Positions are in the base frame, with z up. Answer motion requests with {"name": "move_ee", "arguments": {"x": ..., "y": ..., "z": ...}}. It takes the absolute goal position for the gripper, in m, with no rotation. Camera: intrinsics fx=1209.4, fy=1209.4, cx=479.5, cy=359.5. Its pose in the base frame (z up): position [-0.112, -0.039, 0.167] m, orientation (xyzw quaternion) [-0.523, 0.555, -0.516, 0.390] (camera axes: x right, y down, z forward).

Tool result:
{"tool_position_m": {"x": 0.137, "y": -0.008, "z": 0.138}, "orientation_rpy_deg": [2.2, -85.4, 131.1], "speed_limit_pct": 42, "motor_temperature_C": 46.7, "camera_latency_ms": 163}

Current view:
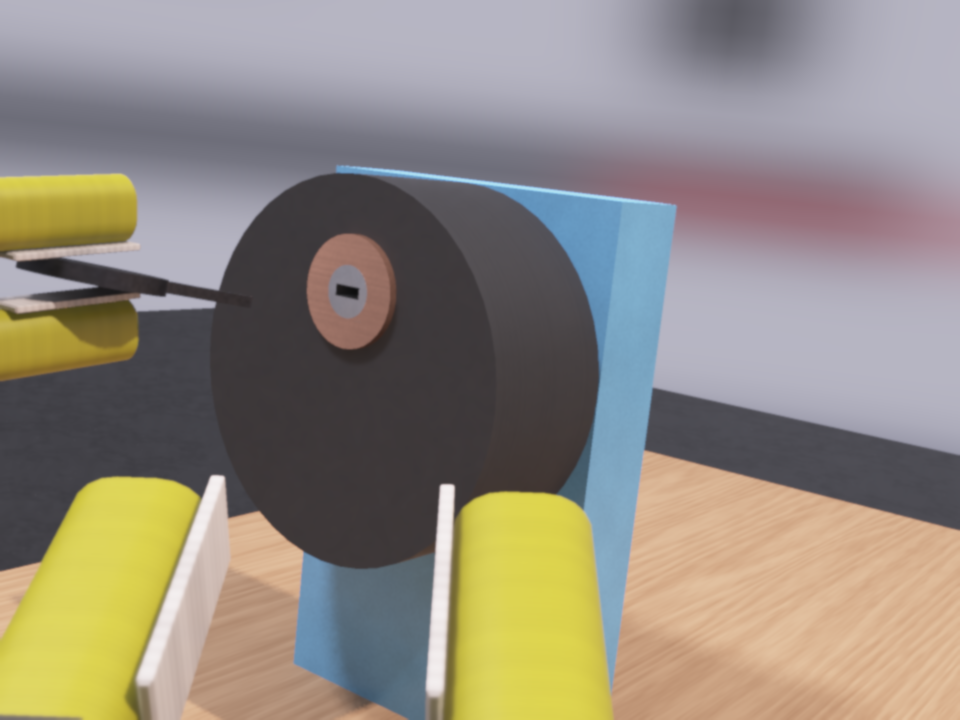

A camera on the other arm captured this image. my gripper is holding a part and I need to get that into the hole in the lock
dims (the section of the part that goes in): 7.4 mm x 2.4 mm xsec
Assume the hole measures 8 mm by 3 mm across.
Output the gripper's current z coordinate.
0.138 m
